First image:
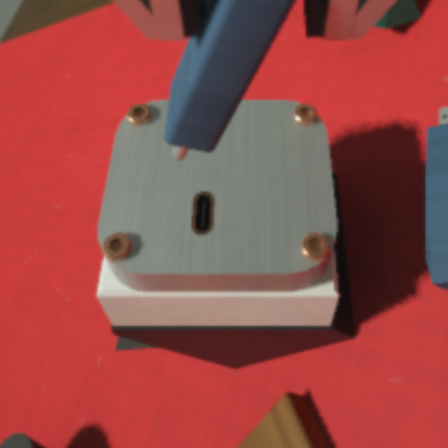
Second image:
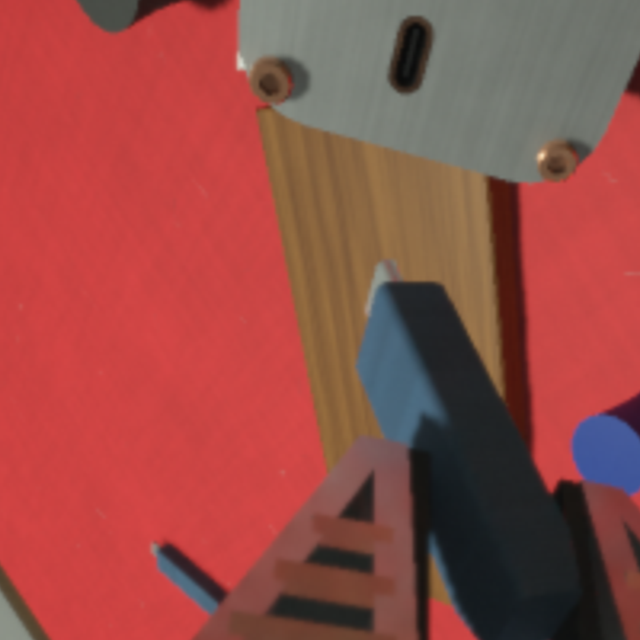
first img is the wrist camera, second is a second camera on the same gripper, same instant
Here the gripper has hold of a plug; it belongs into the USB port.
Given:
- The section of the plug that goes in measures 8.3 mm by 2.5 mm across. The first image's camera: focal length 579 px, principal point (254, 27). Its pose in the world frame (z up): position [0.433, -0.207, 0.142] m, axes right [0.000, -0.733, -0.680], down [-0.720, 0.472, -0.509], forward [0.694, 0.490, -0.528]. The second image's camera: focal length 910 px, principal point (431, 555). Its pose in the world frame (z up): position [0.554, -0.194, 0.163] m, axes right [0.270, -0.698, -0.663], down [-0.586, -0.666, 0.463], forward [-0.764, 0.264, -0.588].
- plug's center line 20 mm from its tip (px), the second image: (434, 405)
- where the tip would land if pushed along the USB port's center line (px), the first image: (198, 246)
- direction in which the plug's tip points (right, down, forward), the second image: [-0.32, -0.79, 0.52]
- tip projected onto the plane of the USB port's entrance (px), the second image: (393, 109)
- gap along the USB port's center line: 43.0 mm
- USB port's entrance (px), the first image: (203, 212)
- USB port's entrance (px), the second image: (410, 56)
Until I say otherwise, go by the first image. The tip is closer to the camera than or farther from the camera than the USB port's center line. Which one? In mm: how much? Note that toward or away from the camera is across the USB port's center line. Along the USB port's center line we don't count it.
7.7 mm closer
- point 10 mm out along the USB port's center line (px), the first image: (200, 191)
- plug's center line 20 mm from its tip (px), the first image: (215, 66)
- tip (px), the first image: (180, 139)
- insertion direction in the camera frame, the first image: [0.00, 0.69, 0.72]
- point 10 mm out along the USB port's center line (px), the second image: (408, 90)
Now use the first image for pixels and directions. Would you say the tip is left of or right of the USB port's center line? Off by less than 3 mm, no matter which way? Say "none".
none
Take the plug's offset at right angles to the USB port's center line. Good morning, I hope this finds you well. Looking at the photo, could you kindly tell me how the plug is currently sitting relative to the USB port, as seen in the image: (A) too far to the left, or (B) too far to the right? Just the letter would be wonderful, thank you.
A
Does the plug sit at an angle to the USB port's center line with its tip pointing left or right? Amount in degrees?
20° left
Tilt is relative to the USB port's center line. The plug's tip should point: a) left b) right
b
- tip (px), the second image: (379, 287)
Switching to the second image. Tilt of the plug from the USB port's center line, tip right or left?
left
